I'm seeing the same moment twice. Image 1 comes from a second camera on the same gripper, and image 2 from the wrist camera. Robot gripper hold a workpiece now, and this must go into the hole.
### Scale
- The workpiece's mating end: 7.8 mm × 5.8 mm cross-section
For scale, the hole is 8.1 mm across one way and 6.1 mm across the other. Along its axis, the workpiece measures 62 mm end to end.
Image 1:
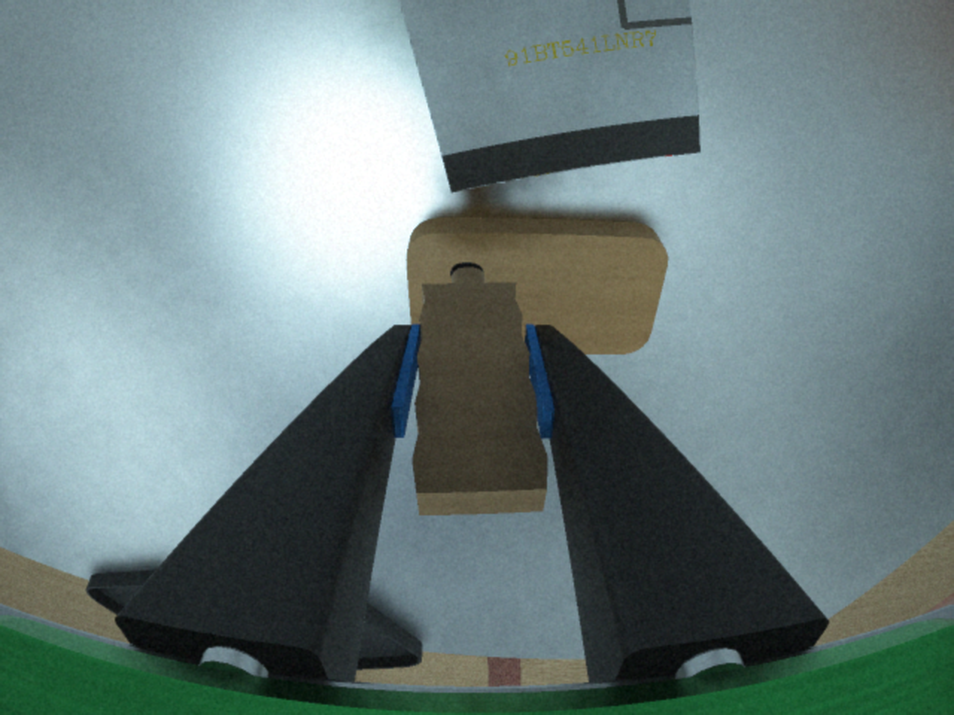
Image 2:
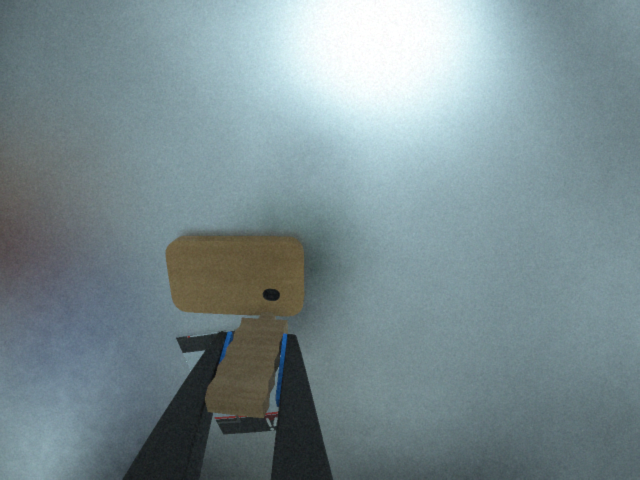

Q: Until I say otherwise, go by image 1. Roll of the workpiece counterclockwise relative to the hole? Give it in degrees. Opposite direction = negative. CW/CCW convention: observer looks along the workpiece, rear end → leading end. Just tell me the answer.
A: 0
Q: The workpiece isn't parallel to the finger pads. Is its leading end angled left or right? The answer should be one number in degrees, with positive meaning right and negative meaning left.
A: -2
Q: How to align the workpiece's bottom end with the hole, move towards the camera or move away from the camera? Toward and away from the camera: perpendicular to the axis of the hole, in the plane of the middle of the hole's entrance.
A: Away
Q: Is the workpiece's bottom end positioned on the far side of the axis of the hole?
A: No
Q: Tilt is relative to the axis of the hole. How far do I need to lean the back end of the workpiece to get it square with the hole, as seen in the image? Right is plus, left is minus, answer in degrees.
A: -2°
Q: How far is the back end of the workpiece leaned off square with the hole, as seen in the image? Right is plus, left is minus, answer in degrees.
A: 2°
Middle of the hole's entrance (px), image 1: (467, 273)
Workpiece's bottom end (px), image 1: (468, 277)
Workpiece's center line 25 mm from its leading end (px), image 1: (472, 345)
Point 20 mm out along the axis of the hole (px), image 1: (465, 319)
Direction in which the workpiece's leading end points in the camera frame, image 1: [-0.04, -0.65, 0.76]
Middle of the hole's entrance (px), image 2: (271, 294)
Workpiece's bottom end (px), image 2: (267, 317)
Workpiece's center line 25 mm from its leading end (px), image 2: (256, 346)
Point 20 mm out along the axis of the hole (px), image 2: (265, 314)
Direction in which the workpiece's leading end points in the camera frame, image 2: [0.06, -0.30, 0.95]
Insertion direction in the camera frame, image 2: [0.02, -0.30, 0.95]
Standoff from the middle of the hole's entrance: 11.5 mm
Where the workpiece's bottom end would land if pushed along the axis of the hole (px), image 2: (271, 305)
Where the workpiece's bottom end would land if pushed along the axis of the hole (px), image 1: (468, 253)
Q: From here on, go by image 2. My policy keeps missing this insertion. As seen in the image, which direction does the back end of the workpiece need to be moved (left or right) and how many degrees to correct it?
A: Right, 2 degrees
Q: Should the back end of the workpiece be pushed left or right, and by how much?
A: Right, 2°
